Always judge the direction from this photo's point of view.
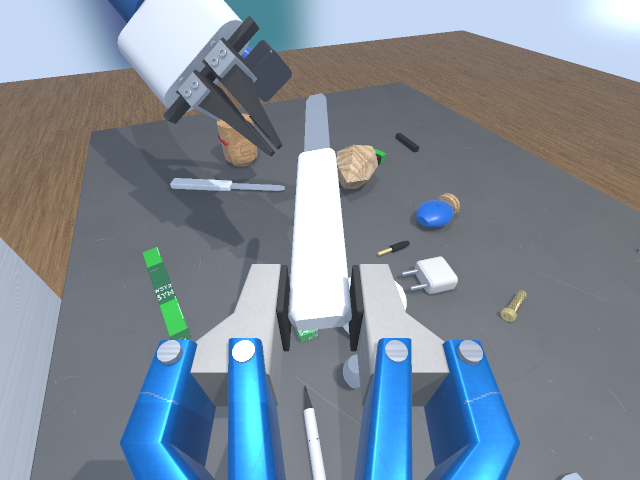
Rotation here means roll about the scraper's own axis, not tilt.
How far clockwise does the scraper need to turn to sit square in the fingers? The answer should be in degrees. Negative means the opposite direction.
11
